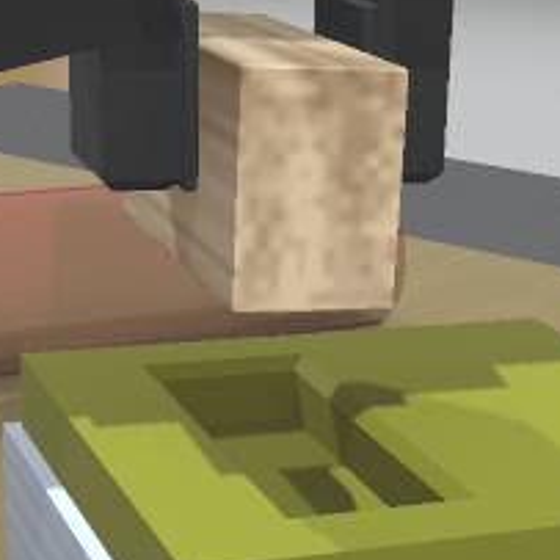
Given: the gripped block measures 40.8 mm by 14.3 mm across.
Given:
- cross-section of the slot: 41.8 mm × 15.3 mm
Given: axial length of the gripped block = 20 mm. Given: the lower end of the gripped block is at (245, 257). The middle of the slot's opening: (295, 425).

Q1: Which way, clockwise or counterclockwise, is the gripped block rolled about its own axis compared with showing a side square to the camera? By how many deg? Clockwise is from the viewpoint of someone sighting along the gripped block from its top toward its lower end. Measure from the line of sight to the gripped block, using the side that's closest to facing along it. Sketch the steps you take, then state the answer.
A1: Across its lower end, its midline runs from (172, 258) to (317, 256)
Square to the camera, that would run from (169, 253) to (321, 261)
So it's rolled about 17° counterclockwise
Answer: 17 degrees counterclockwise
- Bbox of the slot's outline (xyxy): [158, 357, 456, 511]
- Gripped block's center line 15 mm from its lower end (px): (252, 95)
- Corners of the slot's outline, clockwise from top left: (158, 368), (294, 357), (456, 493), (295, 511)
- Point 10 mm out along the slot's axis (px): (298, 326)
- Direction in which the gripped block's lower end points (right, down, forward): [-0.07, 0.93, 0.37]
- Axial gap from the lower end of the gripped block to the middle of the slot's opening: 16.0 mm
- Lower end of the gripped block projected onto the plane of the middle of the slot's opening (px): (243, 417)
